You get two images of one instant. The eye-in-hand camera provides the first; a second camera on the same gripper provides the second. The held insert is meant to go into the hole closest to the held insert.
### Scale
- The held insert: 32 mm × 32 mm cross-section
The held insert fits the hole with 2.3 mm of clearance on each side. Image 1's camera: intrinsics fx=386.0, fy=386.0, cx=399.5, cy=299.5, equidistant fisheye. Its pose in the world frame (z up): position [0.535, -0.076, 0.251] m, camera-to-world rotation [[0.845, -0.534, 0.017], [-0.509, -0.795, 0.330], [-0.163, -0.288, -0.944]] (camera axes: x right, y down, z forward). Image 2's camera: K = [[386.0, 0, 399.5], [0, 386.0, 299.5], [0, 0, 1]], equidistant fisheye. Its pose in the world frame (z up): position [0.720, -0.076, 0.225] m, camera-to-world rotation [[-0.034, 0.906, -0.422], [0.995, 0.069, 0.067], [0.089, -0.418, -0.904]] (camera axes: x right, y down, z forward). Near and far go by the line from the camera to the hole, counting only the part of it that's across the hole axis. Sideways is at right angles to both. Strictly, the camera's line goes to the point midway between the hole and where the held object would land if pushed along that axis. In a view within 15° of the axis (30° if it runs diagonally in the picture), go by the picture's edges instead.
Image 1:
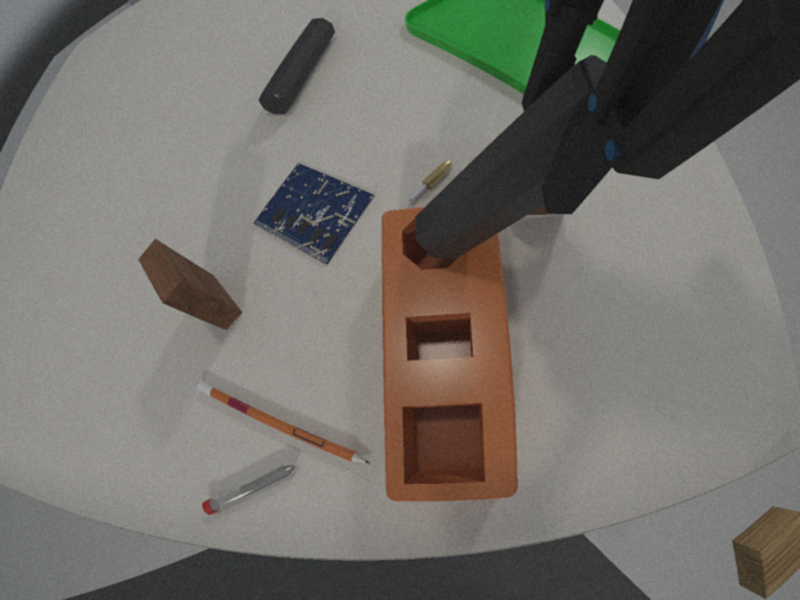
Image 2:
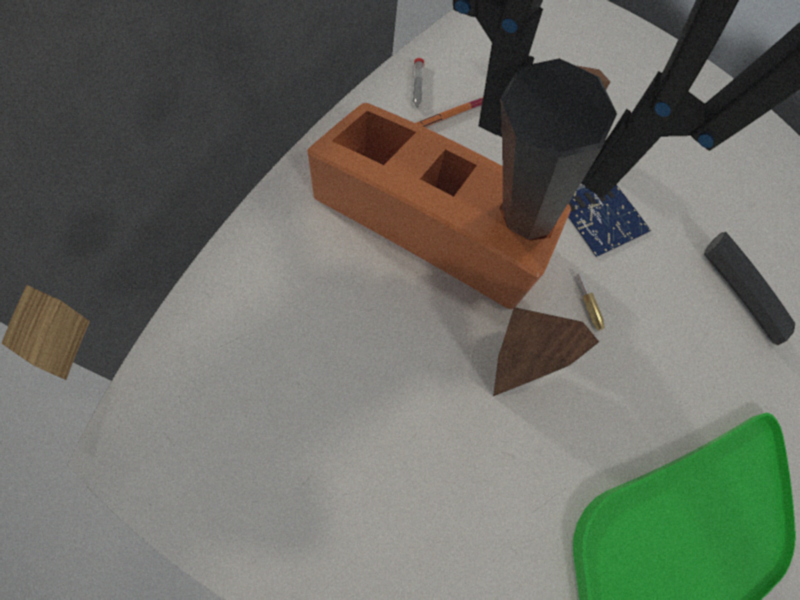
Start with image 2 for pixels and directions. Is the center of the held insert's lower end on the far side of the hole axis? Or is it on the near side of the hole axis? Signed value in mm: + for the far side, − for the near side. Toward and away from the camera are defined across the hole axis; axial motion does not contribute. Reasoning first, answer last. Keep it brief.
Image 2: bottom at (530,212), hole at (528,215)
Image 1: bottom at (440,232), hole at (433,239)
Let g be the gap along the axis, d the offset away from image 2's camera, and s the offset to the right in image 2
s ≈ 0.1 mm
In image 2 it looks 2.1 mm out along the axis: 0.7 g + 0.71 d = 2.1
In image 1 it looks 4.8 mm across the axis (right is positive): -0.99 d + 0.15 s = 4.8
Solving: g = 7.9 mm, d = -4.8 mm
Final answer: -4.8
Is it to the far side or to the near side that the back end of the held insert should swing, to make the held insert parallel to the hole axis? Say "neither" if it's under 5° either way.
Far side
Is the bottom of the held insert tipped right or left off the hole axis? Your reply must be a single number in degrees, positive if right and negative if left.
+4
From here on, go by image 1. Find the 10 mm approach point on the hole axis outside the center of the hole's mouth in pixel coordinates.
(431,231)
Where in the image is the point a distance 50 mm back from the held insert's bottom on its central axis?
(489,194)
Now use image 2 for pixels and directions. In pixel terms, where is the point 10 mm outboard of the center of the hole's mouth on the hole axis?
(534,205)
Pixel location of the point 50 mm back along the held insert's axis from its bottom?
(538,186)
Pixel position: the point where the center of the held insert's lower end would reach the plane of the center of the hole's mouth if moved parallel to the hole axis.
(526,219)
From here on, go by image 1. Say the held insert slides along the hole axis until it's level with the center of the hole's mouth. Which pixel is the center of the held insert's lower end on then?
(441,239)
